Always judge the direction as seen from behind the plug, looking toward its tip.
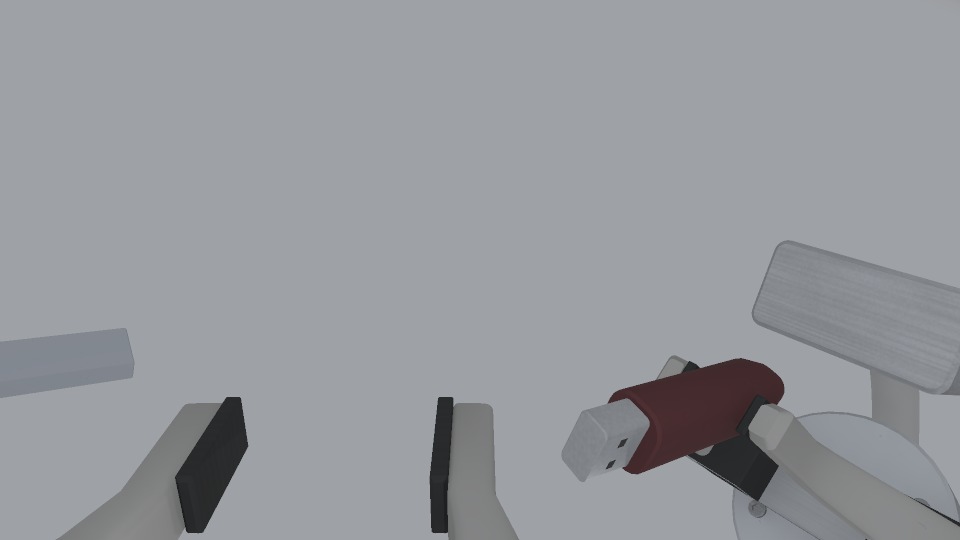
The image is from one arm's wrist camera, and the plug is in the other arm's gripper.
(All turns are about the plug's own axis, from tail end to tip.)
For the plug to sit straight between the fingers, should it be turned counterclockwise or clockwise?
Clockwise
